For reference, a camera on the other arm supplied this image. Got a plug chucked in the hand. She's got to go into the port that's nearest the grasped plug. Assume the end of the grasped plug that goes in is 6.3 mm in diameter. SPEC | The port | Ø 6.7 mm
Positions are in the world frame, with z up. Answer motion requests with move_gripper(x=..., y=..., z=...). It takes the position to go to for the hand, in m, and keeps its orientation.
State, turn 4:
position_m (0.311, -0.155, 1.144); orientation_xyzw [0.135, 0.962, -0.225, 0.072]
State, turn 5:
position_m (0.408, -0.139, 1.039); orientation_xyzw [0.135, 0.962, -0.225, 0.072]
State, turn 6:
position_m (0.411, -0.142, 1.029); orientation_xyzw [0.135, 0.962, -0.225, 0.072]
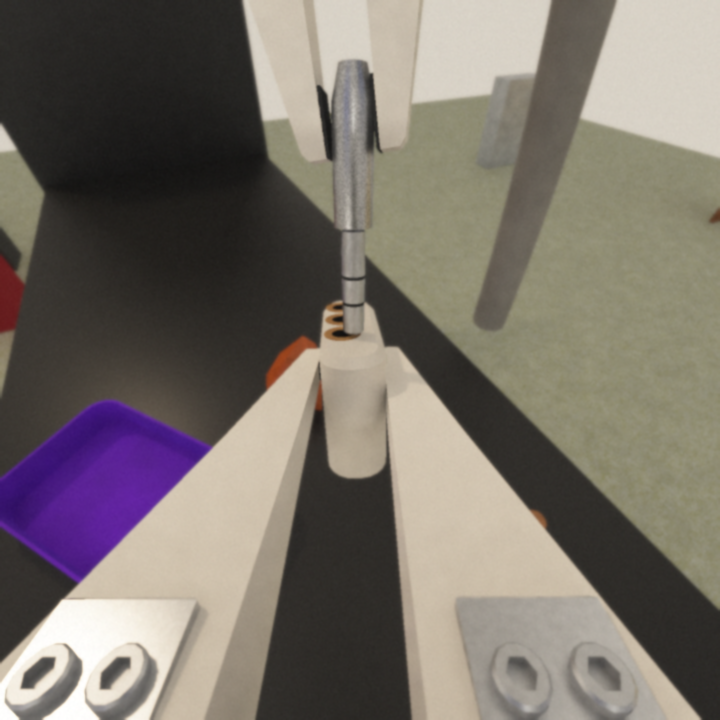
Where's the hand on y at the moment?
-0.142 m
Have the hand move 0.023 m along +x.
move_gripper(x=0.434, y=-0.142, z=1.029)
